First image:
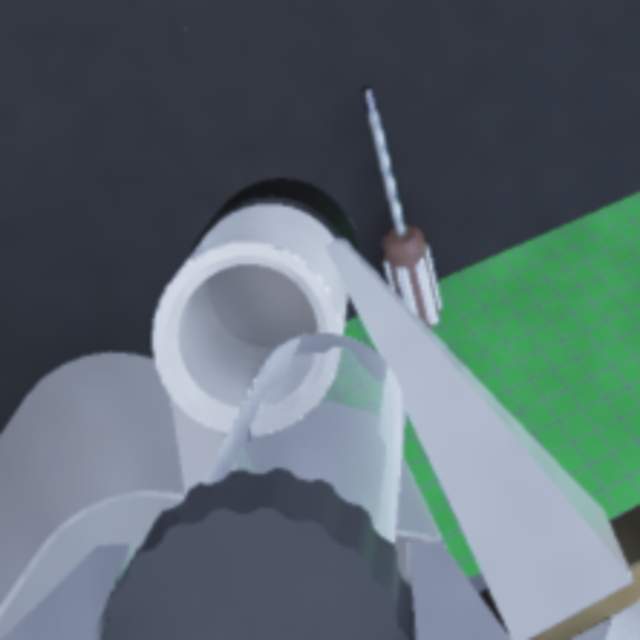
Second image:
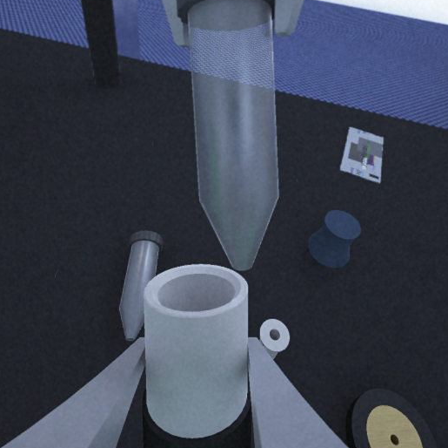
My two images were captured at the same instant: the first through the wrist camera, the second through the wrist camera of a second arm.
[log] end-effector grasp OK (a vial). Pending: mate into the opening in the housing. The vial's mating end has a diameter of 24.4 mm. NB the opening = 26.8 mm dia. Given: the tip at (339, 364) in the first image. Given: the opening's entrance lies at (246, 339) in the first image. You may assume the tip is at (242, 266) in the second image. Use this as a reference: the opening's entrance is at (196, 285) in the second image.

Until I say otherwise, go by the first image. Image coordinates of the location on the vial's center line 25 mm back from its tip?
(324, 420)
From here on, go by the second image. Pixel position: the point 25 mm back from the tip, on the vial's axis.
(238, 187)
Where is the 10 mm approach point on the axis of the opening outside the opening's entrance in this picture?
(196, 258)
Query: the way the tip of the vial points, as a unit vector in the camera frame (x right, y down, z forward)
[0.05, 1.00, 0.08]
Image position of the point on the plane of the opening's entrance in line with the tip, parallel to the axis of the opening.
(242, 300)
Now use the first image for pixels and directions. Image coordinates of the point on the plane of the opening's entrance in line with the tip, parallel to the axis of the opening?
(342, 344)
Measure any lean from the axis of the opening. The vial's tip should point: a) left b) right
a
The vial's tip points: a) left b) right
b
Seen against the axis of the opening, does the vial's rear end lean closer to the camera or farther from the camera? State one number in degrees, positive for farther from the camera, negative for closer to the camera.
1
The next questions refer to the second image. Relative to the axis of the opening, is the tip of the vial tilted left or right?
Right
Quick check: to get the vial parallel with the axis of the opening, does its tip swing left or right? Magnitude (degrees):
3 deg left
